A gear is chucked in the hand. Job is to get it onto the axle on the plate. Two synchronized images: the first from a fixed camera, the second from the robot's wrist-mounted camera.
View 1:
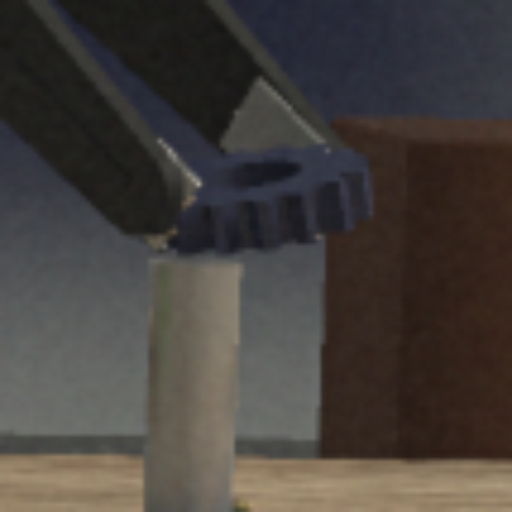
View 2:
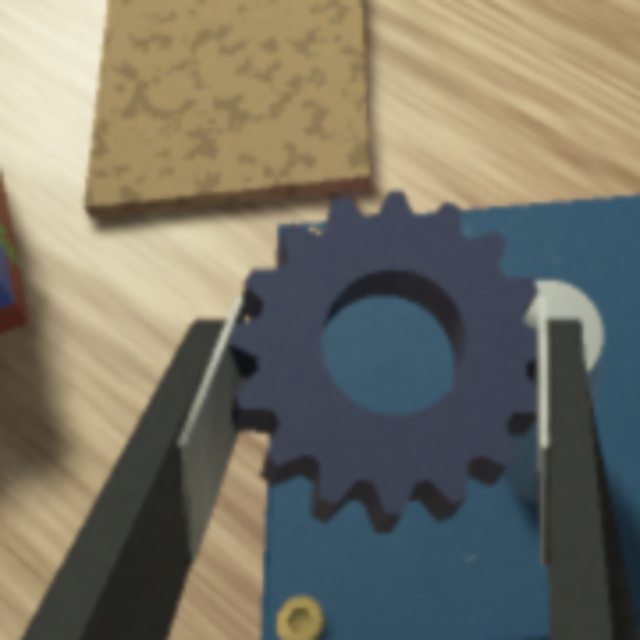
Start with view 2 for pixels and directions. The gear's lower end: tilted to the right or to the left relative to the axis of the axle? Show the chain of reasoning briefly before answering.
Lower end at (385, 364)
10 mm back along its center line: (398, 331)
If it were straight, that would be at (377, 328)
The difference has a component of 21.5 px to the right
At about 9.44 px/mm, that's 21.5 / 9.44 = 2.3 mm
Its top leans asin(2.3 / 10) = 13° that way, so its lower end points to the left
Answer: Left
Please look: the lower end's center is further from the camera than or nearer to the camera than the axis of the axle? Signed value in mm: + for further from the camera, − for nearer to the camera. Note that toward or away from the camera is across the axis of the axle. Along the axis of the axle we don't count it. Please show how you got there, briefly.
View 2: lower end at (385, 364), axle at (547, 332)
View 1: lower end at (256, 223), axle at (196, 260)
Let g be the gap along the axis, d the offset away from view 2's camera, and s the offset to the right in view 2
s ≈ -18.9 mm
In view 2 it looks -4.0 mm out along the axis: 0.38 g + 0.91 d + 0.14 s = -4.0
In view 1 it looks 6.0 mm out along the axis: 0.99 g - 0.06 d - 0.08 s = 6.0
Solving: g = 4.3 mm, d = -3.3 mm
Answer: -3.3
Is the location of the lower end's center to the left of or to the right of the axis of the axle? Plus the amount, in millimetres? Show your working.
Lower end at (385, 364), axle at (547, 332)
Gap along the axis ≈ 4.2 mm
Pushed straight on, it lands at (388, 378)
Its miss has a component of 162.8 px to the left
Scale that way ≈ 8.61 px/mm
Offset = 162.8 / 8.61 = 18.9 mm
Answer: 18.9 mm left
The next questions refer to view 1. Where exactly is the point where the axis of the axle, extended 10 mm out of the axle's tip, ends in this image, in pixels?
(198, 193)
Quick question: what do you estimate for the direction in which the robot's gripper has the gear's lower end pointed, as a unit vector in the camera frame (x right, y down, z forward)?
[0.19, 0.96, 0.20]
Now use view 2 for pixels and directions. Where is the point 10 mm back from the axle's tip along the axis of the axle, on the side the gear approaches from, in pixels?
(548, 297)
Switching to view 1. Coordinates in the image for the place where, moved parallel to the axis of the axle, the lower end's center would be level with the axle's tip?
(255, 251)
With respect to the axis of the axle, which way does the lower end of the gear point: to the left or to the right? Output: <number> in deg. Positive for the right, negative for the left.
10
